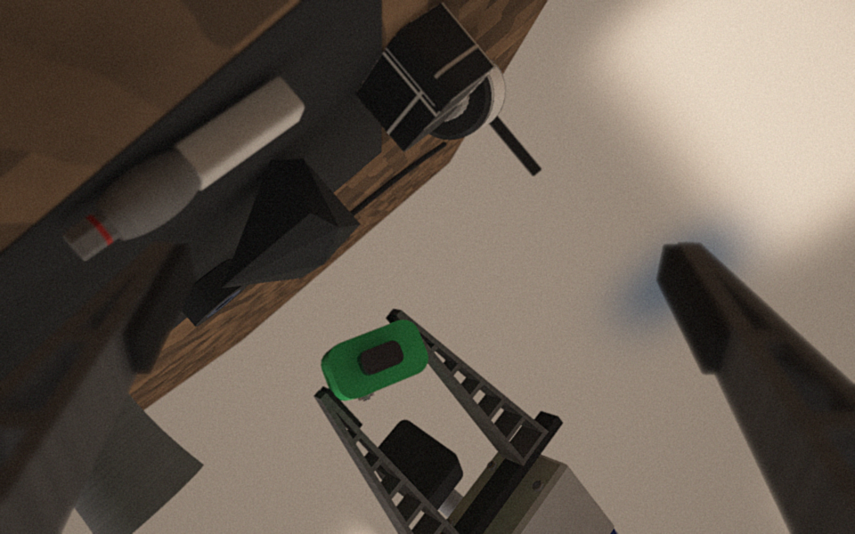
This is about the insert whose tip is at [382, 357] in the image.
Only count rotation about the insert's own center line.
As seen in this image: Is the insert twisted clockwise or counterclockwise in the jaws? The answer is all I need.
Clockwise

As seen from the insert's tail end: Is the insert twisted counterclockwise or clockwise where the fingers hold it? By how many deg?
26° counterclockwise

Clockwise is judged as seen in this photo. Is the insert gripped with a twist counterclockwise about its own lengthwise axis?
No

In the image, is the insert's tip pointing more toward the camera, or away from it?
Toward

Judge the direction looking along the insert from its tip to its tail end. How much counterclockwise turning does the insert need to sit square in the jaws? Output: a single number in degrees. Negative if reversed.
+26
